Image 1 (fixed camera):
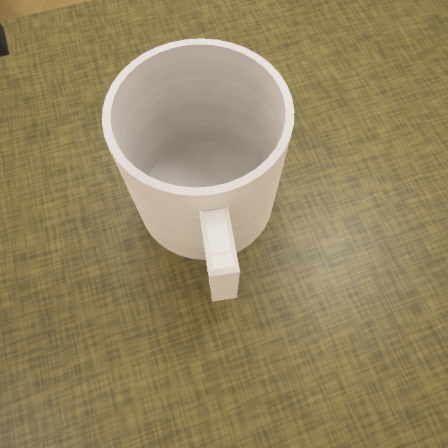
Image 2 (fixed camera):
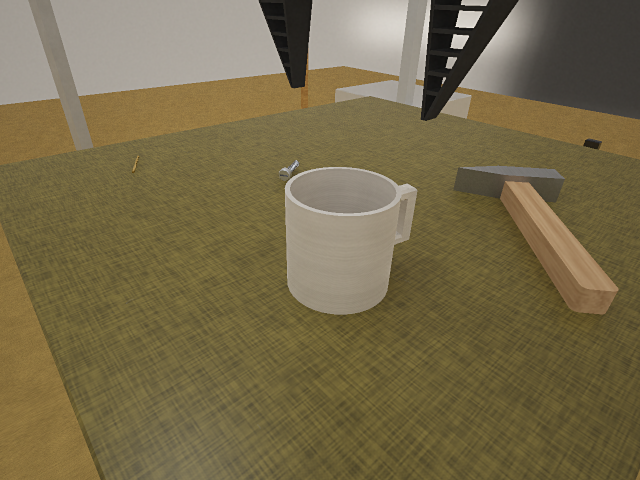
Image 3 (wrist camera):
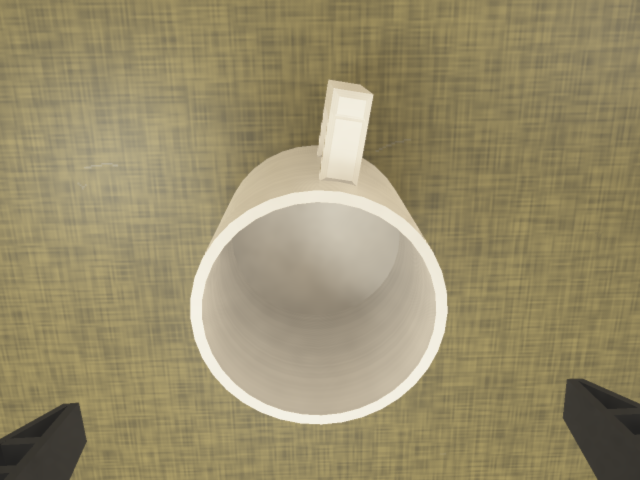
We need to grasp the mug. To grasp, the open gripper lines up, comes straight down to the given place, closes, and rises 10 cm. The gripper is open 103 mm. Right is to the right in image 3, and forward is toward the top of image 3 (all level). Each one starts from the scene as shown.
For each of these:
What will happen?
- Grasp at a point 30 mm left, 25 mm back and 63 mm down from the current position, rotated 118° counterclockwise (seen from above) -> It slips out as the fingers close.
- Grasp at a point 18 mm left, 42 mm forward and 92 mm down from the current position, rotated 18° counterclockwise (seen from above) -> It's held firmly, and lifts cleanly.
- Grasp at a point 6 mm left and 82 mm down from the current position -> It's held firmly, and lifts cleanly.
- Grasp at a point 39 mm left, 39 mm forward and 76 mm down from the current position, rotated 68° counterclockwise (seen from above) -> The fingers miss it, and close on air.
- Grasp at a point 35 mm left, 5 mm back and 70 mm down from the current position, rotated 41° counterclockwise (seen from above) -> A finger hits the mug on the way in.
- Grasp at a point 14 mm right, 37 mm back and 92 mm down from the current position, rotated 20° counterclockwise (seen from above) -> It slips out as the fingers close.
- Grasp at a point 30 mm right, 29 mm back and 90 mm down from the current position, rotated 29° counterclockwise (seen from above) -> It slips out as the fingers close.
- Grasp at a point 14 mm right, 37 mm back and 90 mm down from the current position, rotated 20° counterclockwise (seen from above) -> It slips out as the fingers close.
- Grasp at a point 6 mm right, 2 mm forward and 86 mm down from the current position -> It's held firmly, and lifts cleanly.
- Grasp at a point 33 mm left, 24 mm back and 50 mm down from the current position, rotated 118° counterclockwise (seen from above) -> The fingers miss it, and close on air.
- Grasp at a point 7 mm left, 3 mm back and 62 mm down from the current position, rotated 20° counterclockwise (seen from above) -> It's held firmly, and lifts cleanly.
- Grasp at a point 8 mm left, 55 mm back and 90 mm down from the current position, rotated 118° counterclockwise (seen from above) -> A finger hits the mug on the way in.
